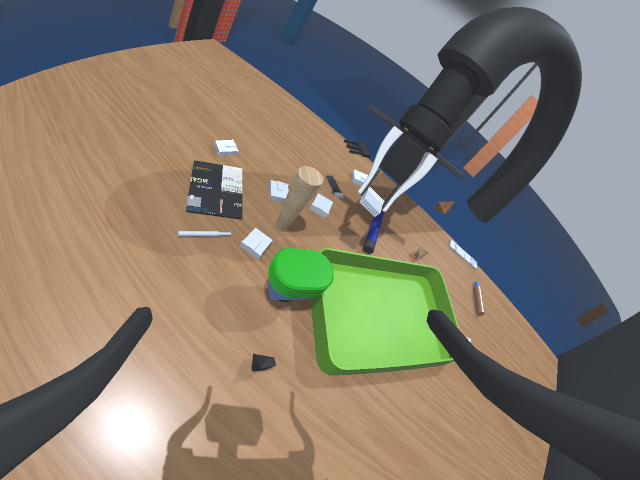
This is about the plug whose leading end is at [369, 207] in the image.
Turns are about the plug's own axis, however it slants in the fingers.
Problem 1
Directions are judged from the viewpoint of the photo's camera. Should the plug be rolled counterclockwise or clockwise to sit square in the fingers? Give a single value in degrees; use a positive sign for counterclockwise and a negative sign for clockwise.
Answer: 11
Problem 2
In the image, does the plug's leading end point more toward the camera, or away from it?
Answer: toward
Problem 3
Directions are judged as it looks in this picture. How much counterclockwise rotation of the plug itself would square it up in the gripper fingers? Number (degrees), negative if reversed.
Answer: 11
